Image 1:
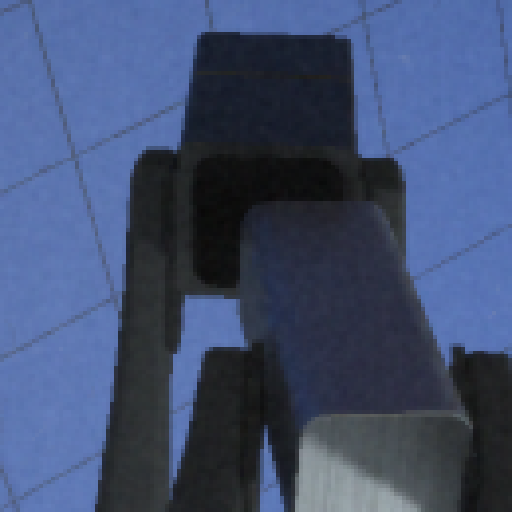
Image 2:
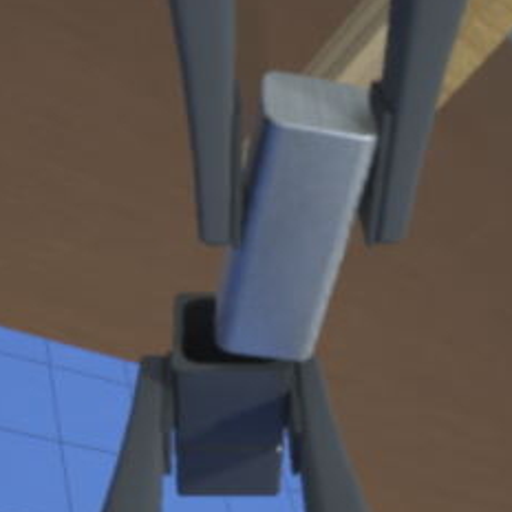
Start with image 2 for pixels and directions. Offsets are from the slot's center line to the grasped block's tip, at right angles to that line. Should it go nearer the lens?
No
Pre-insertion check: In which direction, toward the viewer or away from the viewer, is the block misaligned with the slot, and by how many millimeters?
Toward the viewer, 2.3 mm
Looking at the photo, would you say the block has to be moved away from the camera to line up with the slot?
Yes
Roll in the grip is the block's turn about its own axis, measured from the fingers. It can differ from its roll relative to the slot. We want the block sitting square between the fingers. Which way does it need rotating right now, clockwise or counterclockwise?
It needs rotating counterclockwise, by 3.2°.
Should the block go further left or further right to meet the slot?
left
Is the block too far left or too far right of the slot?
right
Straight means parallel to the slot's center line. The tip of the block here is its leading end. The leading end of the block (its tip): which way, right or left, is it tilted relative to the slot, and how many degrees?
Left, 8.8°
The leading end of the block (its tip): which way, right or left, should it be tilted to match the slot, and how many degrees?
Right, 8.8°
